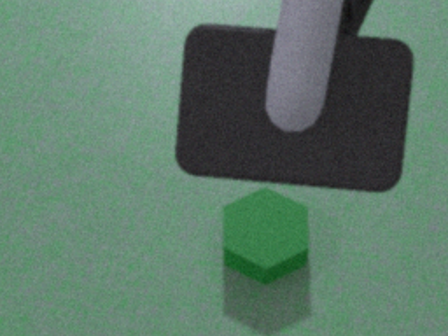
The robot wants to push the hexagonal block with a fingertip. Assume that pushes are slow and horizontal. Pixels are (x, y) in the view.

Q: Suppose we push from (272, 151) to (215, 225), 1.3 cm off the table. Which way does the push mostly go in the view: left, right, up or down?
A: down

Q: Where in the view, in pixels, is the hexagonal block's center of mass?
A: (265, 235)

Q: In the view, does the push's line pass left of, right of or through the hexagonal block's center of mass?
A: Left of it

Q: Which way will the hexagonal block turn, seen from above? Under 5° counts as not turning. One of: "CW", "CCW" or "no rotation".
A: CCW
